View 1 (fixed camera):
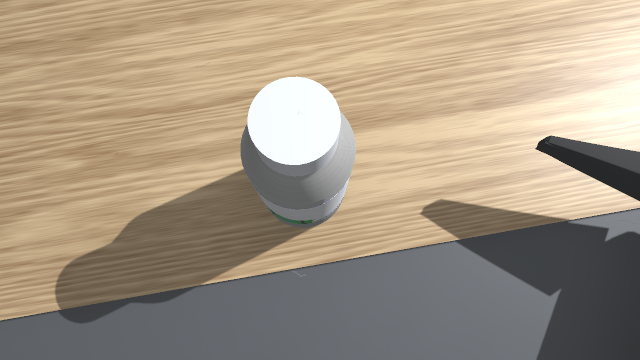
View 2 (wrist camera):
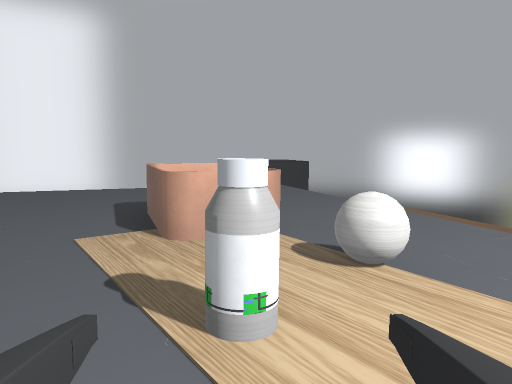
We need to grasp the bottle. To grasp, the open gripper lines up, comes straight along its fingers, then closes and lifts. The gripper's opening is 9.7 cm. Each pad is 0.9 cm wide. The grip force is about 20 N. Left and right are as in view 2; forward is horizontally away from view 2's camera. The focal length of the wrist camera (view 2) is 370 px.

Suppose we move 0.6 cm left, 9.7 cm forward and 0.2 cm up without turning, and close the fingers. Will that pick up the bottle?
Yes.
